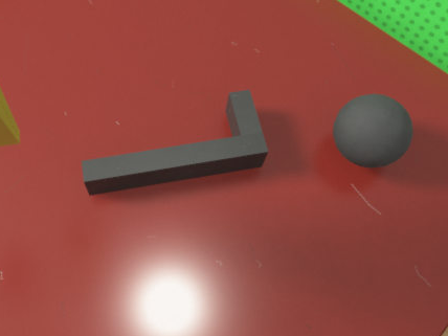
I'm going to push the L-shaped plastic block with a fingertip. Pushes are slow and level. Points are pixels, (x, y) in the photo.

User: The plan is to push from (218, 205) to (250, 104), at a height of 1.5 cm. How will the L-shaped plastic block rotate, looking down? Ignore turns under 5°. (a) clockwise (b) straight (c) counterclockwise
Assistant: c

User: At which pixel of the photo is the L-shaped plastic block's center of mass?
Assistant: (190, 154)

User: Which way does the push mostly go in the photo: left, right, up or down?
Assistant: up
